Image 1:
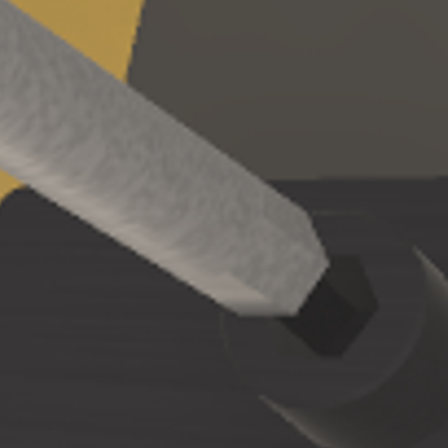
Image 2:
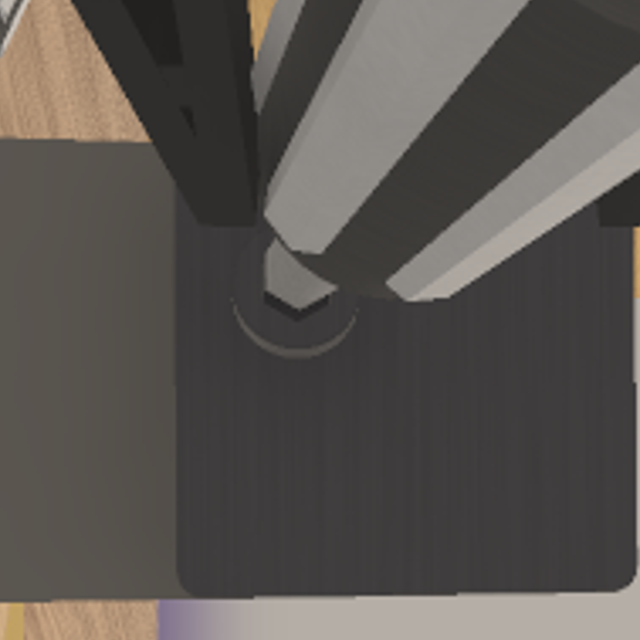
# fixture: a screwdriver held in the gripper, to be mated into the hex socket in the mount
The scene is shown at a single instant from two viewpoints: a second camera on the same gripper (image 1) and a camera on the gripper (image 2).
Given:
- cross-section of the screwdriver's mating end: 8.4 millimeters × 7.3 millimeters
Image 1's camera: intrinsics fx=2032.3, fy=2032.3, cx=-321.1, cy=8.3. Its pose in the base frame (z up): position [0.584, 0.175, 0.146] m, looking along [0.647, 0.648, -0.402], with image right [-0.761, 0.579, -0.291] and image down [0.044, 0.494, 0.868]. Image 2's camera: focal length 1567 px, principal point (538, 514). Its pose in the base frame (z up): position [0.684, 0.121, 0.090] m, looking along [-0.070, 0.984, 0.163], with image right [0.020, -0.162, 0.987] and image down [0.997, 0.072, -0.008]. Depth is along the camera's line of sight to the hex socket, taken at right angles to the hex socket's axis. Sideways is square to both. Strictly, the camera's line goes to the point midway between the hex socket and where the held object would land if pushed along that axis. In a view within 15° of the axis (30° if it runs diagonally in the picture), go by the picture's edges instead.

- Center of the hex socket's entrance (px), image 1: (319, 305)
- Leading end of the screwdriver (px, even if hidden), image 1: (275, 265)
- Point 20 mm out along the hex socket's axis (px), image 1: (185, 182)
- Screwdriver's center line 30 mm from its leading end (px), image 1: (41, 111)
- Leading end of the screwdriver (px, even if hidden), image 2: (298, 273)
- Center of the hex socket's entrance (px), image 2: (296, 283)
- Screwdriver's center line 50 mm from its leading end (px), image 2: (376, 175)
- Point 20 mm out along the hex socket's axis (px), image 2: (299, 254)
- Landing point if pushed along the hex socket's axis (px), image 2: (297, 283)
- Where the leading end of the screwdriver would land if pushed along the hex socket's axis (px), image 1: (319, 306)
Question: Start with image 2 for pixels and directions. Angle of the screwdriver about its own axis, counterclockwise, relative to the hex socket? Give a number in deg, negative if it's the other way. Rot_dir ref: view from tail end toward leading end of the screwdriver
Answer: 0.2
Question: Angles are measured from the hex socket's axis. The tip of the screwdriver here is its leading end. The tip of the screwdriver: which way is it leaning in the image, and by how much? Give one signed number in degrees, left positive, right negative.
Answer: 6.7°
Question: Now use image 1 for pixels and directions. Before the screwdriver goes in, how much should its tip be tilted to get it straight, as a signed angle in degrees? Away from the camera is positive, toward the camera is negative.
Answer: -4.3°
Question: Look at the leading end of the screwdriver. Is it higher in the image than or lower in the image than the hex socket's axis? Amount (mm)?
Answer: 0 mm
